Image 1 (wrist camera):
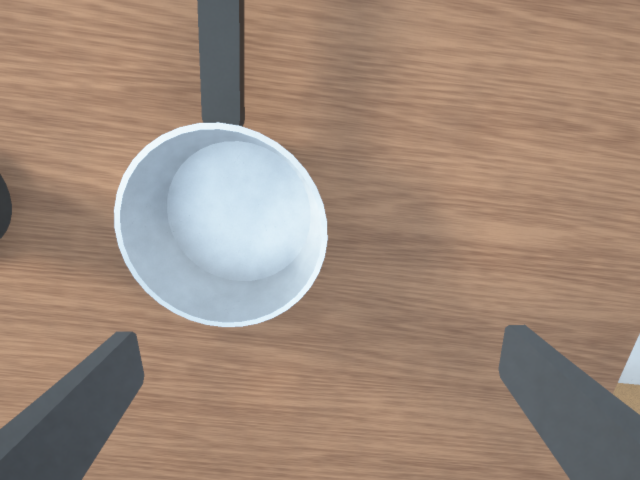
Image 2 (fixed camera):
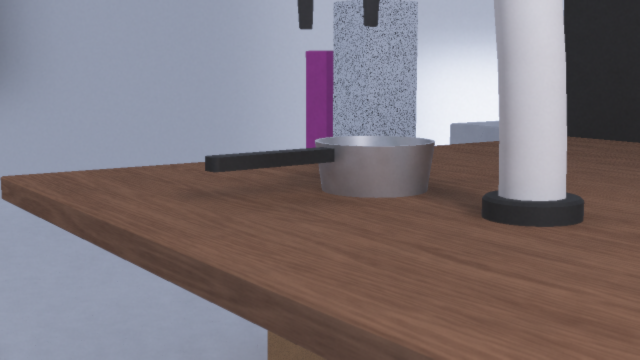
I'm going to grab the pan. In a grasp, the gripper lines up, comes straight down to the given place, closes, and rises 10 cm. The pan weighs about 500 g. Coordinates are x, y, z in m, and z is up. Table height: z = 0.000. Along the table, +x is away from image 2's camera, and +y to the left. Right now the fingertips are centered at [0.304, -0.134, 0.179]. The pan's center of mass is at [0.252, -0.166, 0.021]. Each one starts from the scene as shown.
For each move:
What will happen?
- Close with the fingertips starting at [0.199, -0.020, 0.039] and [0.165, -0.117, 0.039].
It swings in the fingers, since they grip too far from its center of mass.
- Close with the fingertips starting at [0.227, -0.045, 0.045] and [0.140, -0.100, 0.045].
It swings in the fingers, since they grip too far from its center of mass.
